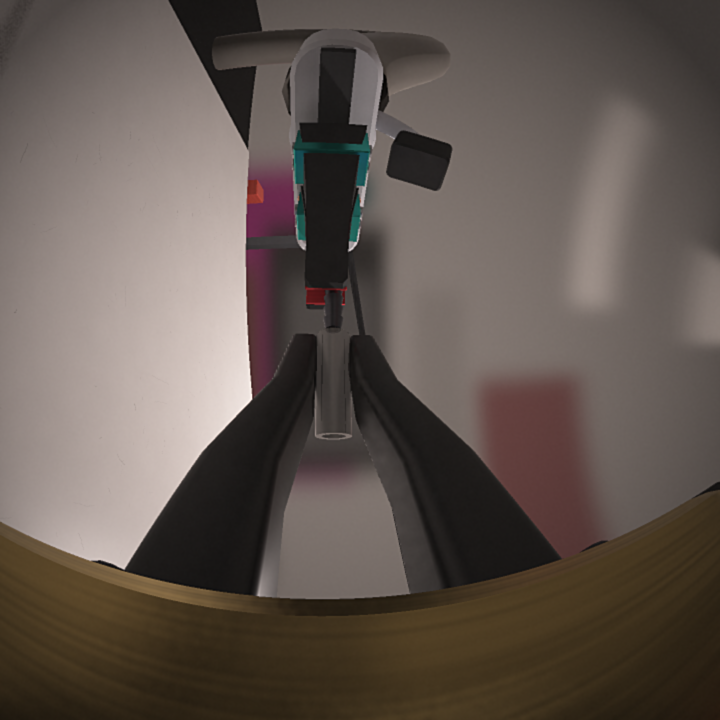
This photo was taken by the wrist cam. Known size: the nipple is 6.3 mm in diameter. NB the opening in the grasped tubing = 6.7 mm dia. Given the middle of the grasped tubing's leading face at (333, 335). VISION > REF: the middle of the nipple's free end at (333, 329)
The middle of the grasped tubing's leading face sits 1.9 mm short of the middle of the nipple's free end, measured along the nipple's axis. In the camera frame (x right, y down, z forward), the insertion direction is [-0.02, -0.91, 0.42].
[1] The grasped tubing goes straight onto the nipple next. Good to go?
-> Yes. It's lined up and straight, so slide it straight on.
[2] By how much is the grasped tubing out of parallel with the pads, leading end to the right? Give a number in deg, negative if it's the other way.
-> 0
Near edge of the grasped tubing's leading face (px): (333, 327)
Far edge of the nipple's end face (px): (333, 333)
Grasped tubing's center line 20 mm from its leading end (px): (333, 398)
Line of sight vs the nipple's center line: 61 degrees
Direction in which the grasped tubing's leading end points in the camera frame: [-0.02, -0.91, 0.41]
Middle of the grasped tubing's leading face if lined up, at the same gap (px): (333, 335)
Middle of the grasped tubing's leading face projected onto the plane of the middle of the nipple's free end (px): (333, 329)
